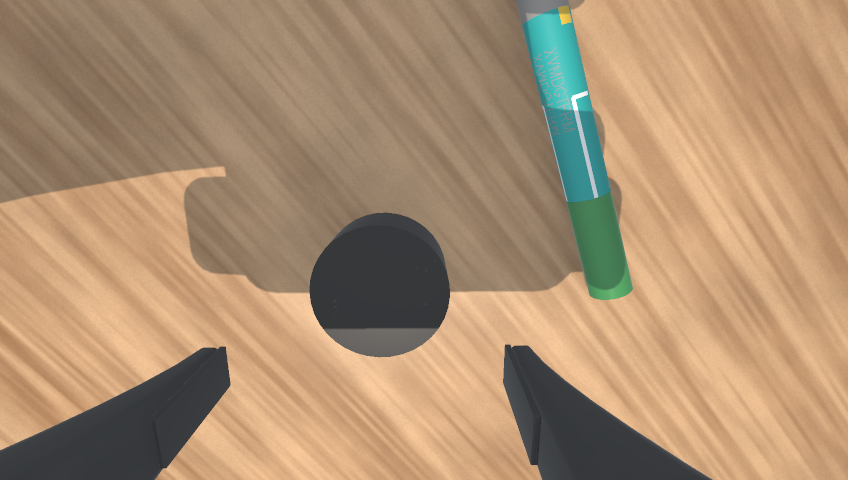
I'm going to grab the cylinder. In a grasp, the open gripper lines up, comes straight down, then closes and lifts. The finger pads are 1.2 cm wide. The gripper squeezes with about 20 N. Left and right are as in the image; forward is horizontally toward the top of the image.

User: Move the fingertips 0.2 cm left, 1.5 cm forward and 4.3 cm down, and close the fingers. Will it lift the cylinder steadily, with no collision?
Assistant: Yes

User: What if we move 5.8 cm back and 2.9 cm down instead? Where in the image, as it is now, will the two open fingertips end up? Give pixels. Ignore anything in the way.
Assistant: (280, 460) and (482, 458)

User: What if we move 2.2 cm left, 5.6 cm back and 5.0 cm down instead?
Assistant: (245, 418) and (424, 417)

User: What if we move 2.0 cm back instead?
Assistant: (236, 427) and (500, 425)

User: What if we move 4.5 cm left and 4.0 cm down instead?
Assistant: (158, 309) and (365, 307)

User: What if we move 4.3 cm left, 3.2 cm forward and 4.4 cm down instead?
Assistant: (154, 223) and (367, 222)

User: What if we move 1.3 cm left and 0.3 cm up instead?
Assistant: (176, 372) and (459, 370)

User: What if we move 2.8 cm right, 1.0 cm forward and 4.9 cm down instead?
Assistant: (352, 276) and (550, 275)
